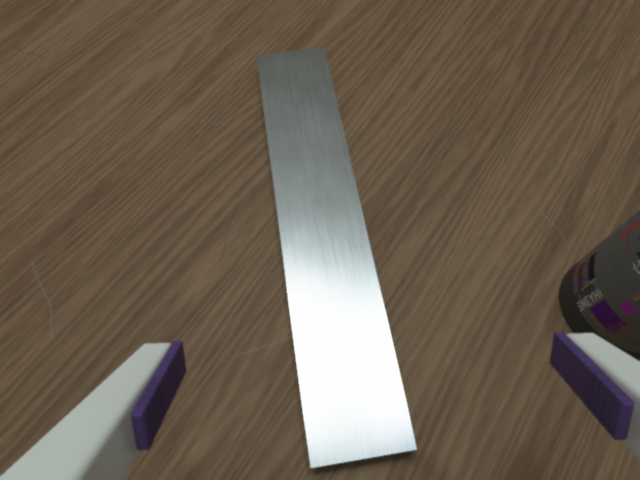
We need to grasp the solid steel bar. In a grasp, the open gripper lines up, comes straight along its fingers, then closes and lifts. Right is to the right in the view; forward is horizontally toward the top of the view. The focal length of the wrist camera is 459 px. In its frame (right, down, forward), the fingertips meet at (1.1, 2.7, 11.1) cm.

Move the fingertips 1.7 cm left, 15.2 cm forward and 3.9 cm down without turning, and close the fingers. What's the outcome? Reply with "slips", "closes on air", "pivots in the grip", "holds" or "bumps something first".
closes on air
